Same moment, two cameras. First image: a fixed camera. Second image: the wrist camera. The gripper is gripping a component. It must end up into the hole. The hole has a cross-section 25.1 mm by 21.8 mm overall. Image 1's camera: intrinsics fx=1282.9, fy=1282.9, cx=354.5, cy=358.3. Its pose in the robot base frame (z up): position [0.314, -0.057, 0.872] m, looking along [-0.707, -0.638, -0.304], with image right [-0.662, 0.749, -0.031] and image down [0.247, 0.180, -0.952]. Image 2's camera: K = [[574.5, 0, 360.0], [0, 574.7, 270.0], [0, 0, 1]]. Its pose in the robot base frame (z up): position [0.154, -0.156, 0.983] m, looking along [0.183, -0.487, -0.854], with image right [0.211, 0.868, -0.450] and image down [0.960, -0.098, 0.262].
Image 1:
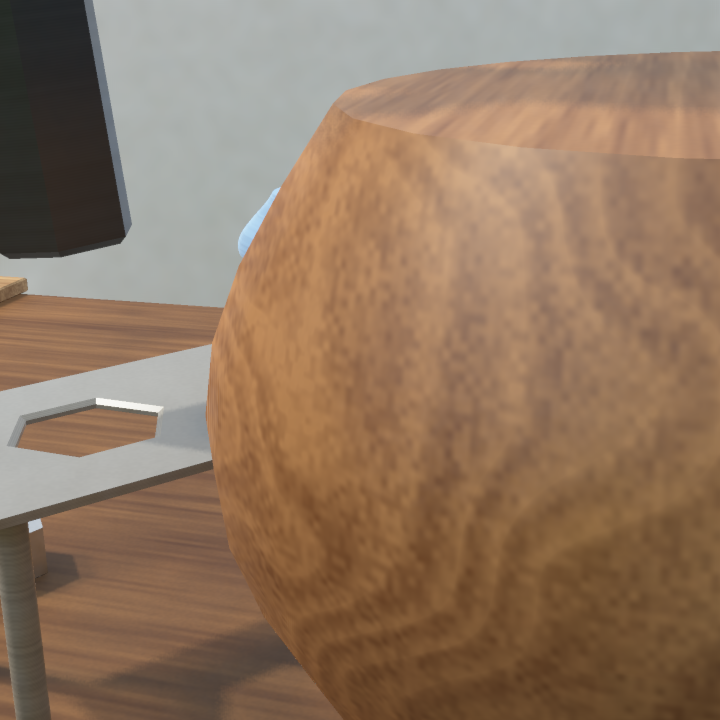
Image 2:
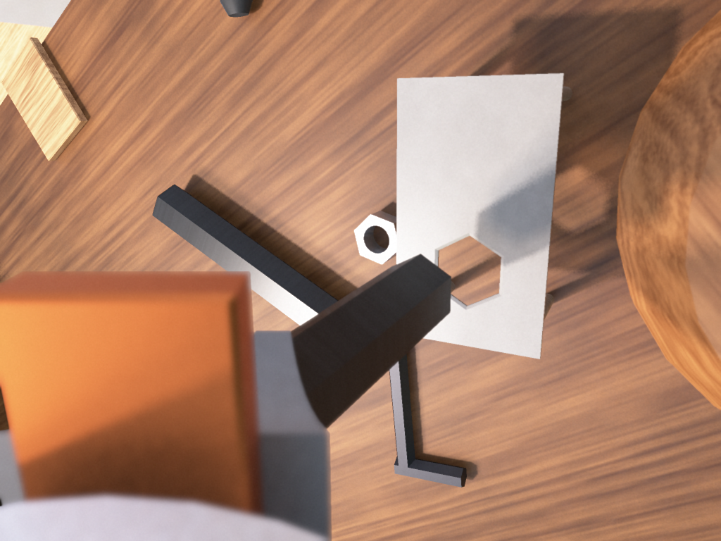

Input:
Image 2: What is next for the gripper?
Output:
Tilt the component's back end 4° to the right and 4° toward the top of the picture, pivoting on its tip. Shift the component 0.57 cm to the right and 0.21 cm toward the bottom of the picture. Then slide it straight in.
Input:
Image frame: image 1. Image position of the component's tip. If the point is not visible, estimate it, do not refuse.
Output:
[69, 245]
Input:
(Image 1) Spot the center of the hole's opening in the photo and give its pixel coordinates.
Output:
[88, 425]
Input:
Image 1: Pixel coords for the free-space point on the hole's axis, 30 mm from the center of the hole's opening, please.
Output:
[69, 243]
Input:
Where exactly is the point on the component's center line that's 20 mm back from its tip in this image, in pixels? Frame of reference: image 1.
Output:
[45, 119]
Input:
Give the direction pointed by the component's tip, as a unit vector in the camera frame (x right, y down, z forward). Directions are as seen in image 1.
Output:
[0.12, 0.95, 0.28]
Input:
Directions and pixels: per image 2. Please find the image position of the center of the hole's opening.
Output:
[467, 272]
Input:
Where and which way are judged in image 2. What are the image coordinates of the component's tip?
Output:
[422, 287]
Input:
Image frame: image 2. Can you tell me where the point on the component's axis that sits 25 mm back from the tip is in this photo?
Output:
[381, 319]
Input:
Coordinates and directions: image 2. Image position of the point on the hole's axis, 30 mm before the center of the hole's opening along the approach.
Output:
[438, 299]
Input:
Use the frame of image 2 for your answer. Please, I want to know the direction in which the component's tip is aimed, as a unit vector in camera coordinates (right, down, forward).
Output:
[0.52, -0.31, 0.80]
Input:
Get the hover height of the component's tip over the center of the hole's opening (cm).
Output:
2.84
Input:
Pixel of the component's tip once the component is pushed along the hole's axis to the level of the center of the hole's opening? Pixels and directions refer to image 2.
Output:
[451, 264]
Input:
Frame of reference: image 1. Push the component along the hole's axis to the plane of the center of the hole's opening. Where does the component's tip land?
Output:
[86, 413]
